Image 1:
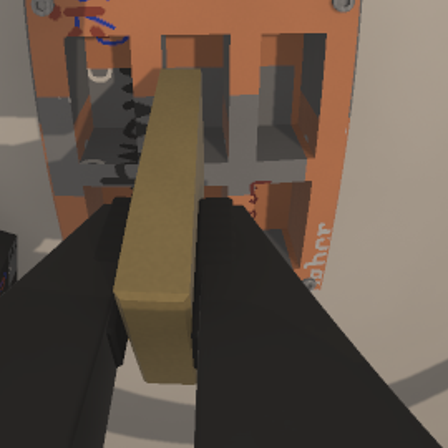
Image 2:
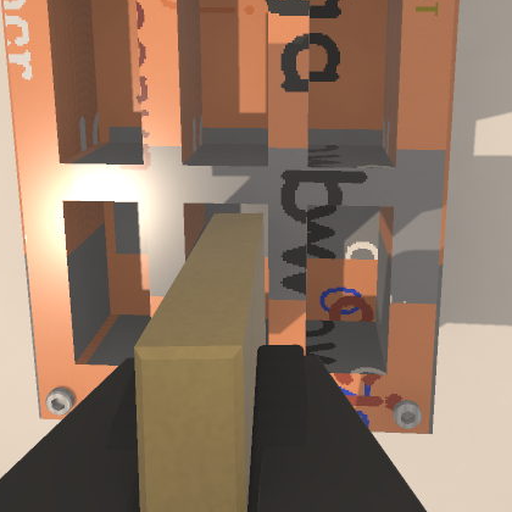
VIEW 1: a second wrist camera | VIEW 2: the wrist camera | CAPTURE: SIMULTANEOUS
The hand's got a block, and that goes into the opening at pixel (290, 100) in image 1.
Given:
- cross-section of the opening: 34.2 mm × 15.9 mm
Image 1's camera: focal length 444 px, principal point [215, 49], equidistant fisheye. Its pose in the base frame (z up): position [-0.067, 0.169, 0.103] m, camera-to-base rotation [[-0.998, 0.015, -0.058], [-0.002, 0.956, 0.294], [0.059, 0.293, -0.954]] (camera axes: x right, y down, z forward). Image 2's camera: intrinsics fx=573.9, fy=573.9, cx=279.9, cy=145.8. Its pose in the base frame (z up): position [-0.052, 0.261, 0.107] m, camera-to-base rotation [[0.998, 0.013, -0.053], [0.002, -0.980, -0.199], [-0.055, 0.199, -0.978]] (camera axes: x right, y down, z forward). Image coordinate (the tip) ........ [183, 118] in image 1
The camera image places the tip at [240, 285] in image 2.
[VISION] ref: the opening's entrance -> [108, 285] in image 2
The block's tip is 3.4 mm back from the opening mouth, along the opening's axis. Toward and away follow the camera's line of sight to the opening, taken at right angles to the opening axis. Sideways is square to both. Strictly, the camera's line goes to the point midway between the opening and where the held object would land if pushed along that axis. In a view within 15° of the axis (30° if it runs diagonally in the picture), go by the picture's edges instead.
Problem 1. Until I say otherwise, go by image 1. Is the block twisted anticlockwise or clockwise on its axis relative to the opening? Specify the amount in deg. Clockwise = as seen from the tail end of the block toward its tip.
1° anticlockwise

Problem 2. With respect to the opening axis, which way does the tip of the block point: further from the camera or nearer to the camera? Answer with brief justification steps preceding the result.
Tip at [183, 118]
50 mm back along its center line: [166, 300]
If it were straight, that would be at [183, 273]
The difference has a component of 26.2 px further from the camera
At about 4.81 px/mm, that's 26.2 / 4.81 = 5.4 mm
Its tail end leans asin(5.4 / 50) = 6° that way, so its tip points nearer to the camera
Answer: Nearer

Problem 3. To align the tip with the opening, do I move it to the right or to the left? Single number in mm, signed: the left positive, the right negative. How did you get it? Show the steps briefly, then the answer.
Tip at [183, 118], opening at [290, 100]
Gap along the axis ≈ 3.4 mm
Pushed straight in, it lands at [184, 112]
Its miss has a component of 106.7 px to the left
Scale that way ≈ 4.12 px/mm
Offset = 106.7 / 4.12 = 25.9 mm
Answer: -25.9

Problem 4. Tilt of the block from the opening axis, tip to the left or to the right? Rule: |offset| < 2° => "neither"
Right
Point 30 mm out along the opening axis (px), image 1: [324, 164]
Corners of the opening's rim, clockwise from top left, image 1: [261, 33], [326, 33], [315, 158], [255, 161]
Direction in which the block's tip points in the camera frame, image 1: [0.00, -0.41, 0.91]
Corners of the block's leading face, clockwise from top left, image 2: [218, 216], [259, 216], [262, 352], [222, 353]
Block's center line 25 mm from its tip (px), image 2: [228, 341]
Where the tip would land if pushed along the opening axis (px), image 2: [242, 277]
